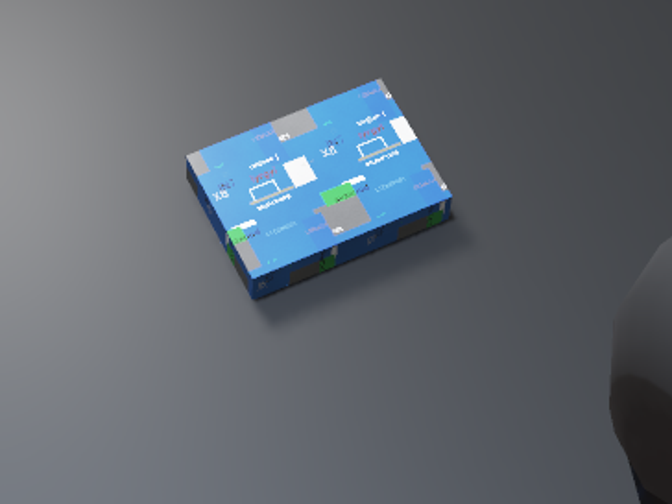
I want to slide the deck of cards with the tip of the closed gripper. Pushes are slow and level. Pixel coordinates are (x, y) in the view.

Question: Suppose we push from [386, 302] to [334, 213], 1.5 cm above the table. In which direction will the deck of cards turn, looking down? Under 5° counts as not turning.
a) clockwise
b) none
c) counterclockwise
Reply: b

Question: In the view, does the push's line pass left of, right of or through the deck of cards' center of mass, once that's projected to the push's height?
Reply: Through it

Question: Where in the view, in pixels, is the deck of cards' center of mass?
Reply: [317, 187]

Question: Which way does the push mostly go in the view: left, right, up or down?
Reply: up
